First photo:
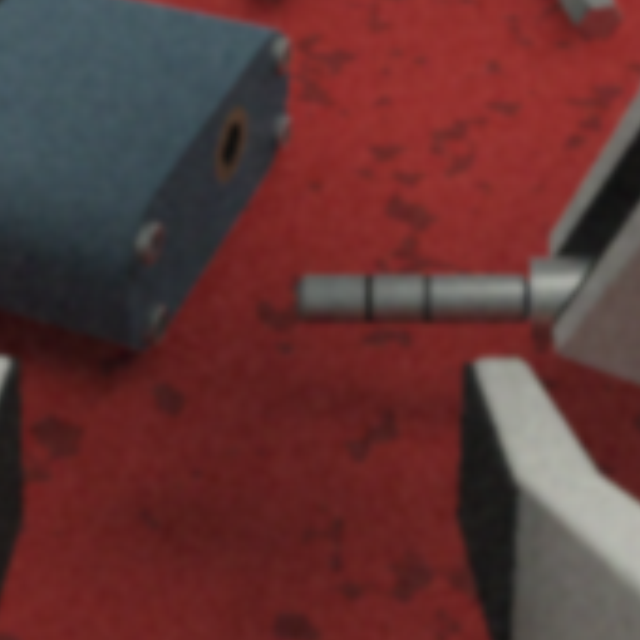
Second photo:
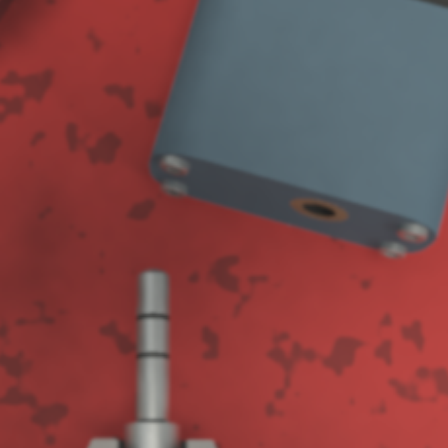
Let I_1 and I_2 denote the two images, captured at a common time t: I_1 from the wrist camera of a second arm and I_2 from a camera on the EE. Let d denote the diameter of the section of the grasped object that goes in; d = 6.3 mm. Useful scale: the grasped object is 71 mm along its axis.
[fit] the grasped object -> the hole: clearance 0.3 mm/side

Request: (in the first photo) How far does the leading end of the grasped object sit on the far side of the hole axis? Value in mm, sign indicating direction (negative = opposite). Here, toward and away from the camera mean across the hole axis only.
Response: -21
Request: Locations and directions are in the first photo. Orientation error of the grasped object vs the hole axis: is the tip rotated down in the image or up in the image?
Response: Down
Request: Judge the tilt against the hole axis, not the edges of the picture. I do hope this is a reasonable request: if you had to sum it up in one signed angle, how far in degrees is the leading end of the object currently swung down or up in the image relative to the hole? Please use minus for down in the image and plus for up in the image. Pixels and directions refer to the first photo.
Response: -14.6°
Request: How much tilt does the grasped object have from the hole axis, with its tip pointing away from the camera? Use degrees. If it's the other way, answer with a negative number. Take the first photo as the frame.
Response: -8.7
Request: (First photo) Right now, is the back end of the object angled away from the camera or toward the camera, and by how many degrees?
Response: Away from the camera, 8.7 degrees
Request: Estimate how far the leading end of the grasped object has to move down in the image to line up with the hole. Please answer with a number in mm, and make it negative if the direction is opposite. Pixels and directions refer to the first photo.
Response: -19
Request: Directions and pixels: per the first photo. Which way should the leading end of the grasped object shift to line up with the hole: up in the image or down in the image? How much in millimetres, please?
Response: Up, 19 mm
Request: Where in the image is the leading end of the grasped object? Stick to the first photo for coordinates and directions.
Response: [297, 299]
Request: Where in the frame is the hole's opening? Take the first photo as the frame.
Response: [231, 144]
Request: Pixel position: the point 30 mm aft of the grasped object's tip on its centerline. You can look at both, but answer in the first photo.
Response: [530, 299]
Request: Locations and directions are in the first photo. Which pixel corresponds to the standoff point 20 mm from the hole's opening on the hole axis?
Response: [360, 175]
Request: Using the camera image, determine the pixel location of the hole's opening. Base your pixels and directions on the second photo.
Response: [319, 209]
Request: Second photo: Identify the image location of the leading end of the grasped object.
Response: [153, 272]
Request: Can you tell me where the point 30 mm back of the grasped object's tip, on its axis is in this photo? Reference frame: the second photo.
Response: [152, 425]
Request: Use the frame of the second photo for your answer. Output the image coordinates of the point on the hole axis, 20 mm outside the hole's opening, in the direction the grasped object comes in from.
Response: [292, 306]
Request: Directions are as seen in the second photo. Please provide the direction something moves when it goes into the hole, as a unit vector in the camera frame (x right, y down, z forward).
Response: [0.28, -0.95, 0.13]
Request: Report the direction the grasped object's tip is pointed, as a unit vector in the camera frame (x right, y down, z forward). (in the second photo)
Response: [0.00, -0.97, 0.23]
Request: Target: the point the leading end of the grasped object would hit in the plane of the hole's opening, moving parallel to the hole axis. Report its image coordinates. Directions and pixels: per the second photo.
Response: [183, 171]
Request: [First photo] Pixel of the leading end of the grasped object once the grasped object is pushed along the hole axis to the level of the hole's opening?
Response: [151, 260]
